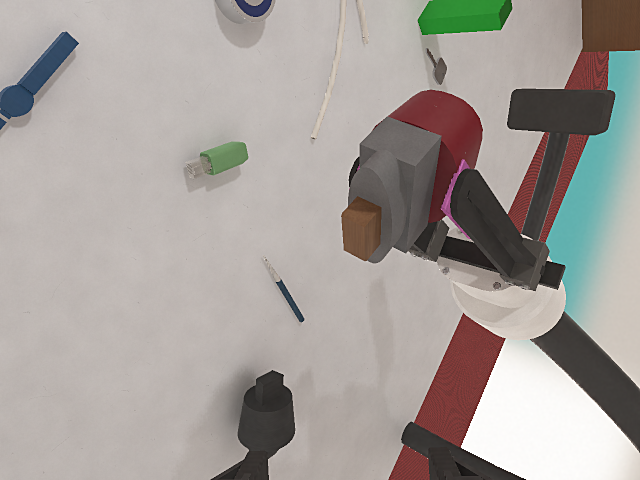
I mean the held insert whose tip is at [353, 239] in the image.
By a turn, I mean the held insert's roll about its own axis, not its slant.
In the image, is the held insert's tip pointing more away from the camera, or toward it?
toward
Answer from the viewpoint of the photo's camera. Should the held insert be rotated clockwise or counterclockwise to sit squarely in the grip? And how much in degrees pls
16 degrees counterclockwise
